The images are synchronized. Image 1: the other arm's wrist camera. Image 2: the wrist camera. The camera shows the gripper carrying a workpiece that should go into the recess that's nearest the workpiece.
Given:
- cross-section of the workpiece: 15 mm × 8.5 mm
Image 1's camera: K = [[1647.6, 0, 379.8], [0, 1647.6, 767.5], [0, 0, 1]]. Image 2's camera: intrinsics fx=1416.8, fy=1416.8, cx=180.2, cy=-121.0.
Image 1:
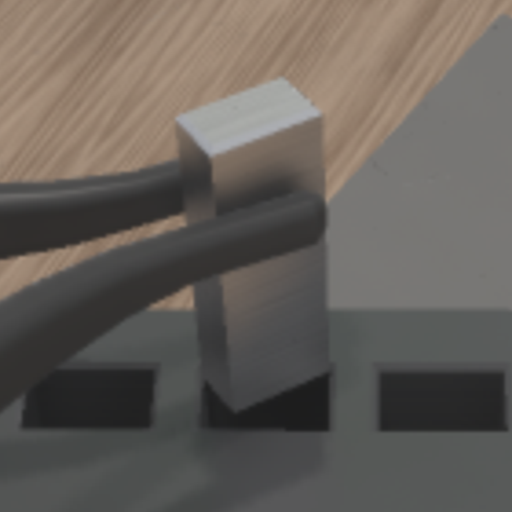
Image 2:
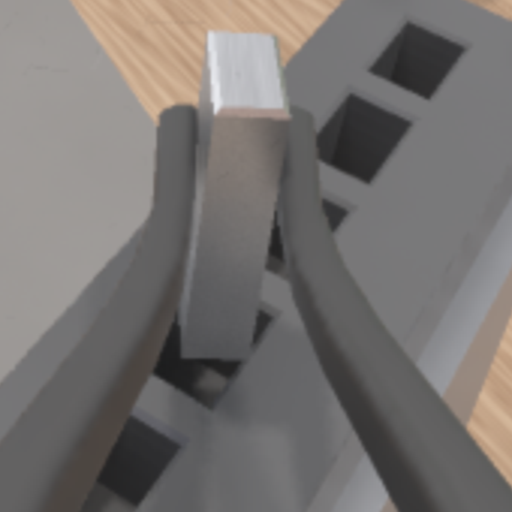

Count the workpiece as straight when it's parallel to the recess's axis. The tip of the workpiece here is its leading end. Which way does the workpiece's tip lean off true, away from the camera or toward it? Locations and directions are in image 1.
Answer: Toward

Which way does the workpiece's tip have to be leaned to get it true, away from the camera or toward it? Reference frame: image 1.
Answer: Away

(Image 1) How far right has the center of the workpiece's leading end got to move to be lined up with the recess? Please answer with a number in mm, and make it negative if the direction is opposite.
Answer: -0.3

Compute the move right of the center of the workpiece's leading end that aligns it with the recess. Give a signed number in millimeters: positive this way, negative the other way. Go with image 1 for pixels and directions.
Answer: -0.3

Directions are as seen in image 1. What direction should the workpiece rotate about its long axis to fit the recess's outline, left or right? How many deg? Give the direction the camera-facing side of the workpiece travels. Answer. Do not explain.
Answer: left, 32.8 degrees

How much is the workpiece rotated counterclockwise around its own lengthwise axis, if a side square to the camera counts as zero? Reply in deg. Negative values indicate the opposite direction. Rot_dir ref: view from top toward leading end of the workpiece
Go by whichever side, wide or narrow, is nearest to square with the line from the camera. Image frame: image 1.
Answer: 28.1

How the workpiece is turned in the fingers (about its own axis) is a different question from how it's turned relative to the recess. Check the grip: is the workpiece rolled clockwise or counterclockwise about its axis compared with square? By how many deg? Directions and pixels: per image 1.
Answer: counterclockwise, 3.7 degrees

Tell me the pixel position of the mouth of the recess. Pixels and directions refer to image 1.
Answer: [265, 395]

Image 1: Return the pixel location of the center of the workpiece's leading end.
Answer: [266, 377]

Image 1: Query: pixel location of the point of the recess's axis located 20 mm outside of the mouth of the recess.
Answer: [256, 284]

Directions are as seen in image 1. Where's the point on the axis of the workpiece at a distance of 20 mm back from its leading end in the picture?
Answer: [258, 257]

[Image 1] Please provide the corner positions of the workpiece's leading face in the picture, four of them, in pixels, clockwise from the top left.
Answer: [210, 381], [295, 344], [322, 374], [236, 412]

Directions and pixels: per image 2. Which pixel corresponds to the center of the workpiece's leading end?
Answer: [211, 316]

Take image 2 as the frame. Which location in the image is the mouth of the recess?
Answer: [206, 335]

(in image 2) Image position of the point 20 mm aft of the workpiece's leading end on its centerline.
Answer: [228, 202]

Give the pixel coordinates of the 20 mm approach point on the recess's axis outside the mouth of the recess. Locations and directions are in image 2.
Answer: [230, 227]

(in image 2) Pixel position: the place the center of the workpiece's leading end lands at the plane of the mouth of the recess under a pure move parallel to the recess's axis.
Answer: [207, 333]

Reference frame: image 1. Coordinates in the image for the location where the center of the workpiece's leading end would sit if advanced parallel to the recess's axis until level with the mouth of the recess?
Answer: [267, 395]
